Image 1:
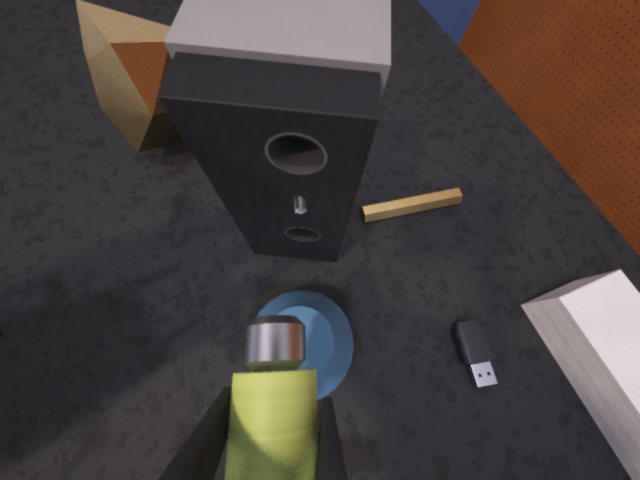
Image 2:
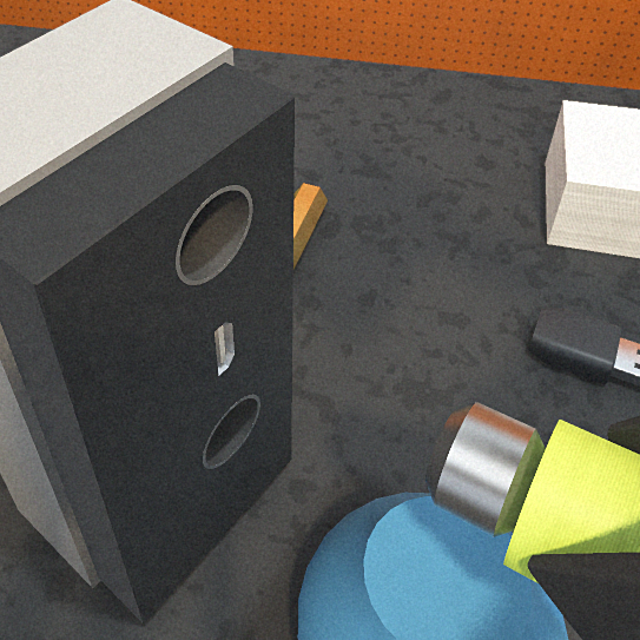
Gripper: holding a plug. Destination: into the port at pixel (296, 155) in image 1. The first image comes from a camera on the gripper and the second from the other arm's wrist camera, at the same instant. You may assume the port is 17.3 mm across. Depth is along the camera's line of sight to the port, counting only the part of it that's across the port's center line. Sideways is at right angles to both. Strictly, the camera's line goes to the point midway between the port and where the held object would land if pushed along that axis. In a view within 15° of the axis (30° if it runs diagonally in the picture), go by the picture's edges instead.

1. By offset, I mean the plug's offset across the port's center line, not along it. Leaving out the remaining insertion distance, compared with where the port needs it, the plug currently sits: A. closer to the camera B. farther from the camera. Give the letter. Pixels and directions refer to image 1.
B
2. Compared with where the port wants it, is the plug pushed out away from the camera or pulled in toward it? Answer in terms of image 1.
Pushed out
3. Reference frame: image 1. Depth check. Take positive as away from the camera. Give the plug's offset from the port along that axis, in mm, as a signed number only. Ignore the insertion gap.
+15.1
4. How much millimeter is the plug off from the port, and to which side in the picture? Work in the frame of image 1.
1.7 mm to the right
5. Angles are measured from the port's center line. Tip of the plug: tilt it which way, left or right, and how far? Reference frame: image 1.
7.4° to the right
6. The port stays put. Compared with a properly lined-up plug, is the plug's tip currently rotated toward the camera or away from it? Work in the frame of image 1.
The tip is rotated 3.8° away from the camera.
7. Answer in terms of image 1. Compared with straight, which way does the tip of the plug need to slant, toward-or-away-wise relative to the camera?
Toward the camera
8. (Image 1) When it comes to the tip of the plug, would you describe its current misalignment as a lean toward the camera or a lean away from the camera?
Away
